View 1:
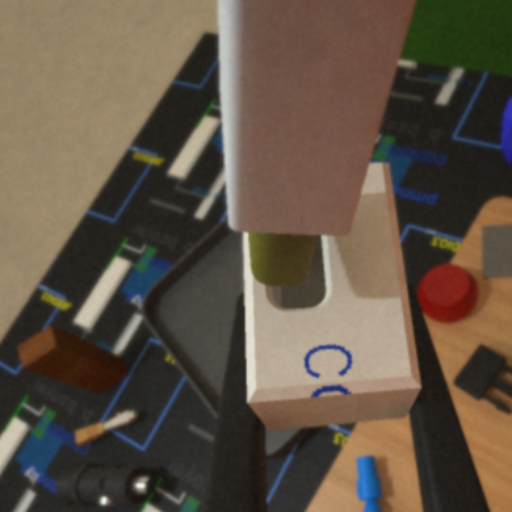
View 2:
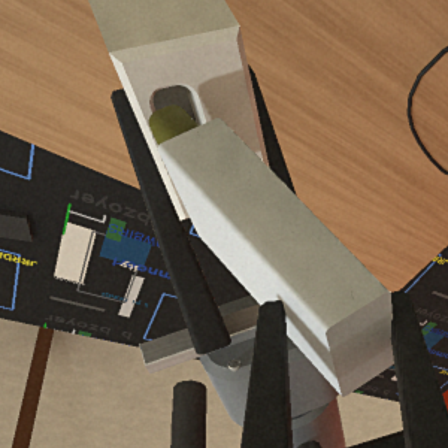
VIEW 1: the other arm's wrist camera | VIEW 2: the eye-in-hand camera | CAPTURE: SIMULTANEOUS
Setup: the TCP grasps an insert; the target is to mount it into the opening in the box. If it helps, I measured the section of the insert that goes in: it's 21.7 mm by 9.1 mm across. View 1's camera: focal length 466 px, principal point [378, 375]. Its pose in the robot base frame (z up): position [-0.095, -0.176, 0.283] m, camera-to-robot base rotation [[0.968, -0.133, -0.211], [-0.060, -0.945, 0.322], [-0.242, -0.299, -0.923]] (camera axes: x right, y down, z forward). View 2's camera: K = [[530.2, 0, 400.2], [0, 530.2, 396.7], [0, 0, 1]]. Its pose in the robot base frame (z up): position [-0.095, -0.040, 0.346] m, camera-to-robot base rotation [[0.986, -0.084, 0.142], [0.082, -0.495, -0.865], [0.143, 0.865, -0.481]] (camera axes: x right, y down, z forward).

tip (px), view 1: [275, 234]
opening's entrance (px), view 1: [296, 250]
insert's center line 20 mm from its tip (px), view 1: [285, 134]
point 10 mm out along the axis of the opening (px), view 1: [289, 215]
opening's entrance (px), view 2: [185, 132]
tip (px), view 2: [179, 148]
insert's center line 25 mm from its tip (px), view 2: [228, 201]
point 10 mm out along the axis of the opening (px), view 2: [196, 156]
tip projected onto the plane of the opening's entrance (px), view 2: [173, 135]
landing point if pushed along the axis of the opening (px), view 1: [279, 252]

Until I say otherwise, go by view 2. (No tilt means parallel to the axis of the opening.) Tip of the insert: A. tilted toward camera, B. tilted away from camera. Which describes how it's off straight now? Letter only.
B

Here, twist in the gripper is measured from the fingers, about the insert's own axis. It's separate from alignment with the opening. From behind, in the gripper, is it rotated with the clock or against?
against

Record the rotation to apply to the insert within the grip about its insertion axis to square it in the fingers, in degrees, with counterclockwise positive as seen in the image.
-5.0°

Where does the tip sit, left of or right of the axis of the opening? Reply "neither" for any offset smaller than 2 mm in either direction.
left

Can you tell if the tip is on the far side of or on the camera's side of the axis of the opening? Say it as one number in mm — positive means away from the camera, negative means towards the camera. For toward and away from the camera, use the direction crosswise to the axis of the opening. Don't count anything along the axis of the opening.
0

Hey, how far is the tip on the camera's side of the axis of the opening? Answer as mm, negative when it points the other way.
0

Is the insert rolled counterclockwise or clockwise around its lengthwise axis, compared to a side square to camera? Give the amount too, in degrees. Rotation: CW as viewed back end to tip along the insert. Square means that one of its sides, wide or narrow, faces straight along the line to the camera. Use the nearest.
18.9° clockwise

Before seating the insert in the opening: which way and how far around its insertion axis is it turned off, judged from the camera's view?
counterclockwise 2.7°

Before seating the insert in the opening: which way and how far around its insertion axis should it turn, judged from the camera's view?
clockwise 2.7°
